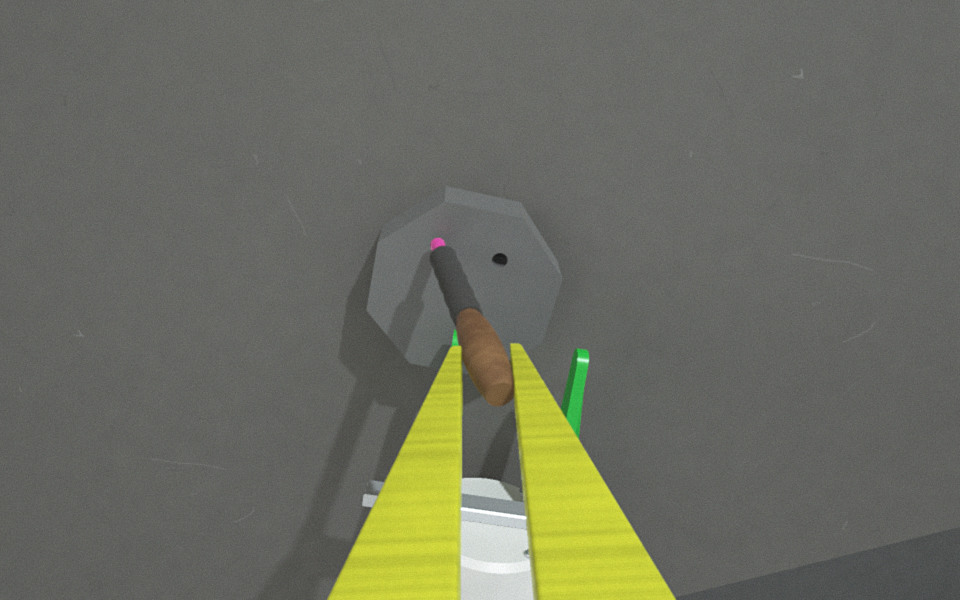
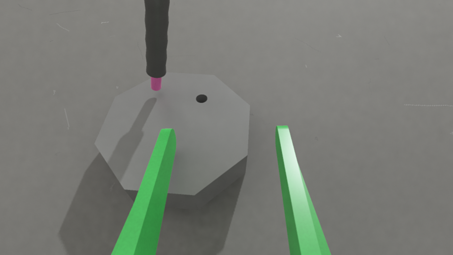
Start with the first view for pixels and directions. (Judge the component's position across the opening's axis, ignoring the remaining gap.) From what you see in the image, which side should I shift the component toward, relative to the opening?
The right

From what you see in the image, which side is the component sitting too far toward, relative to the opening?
The left

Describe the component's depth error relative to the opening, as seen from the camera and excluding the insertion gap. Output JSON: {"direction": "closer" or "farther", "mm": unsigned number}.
{"direction": "closer", "mm": 8.4}

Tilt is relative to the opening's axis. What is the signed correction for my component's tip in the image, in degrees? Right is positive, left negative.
12.4°

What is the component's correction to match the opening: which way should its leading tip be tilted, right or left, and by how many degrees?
Right, 12.4 degrees

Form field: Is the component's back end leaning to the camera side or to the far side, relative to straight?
The back end leans 1.8° to the far side.

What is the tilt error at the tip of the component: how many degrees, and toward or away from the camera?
1.8° toward the camera
